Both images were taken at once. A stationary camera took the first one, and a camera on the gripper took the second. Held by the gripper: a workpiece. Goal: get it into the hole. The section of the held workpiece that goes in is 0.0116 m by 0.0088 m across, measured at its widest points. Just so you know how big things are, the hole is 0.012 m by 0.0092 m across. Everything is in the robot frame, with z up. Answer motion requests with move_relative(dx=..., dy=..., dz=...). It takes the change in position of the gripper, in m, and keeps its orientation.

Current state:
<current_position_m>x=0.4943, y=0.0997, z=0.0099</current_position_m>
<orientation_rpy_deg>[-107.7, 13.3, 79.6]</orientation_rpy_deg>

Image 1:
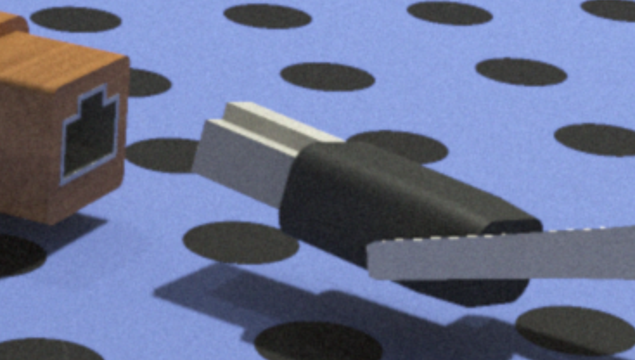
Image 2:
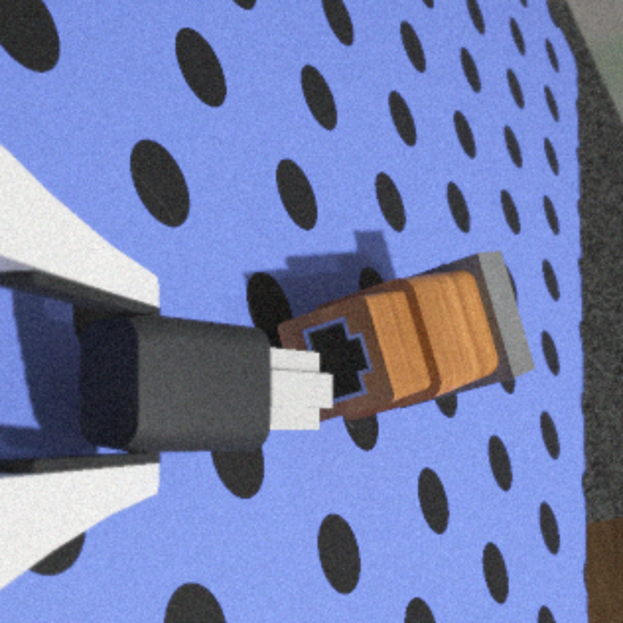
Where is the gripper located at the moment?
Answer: x=0.4943, y=0.0997, z=0.0099
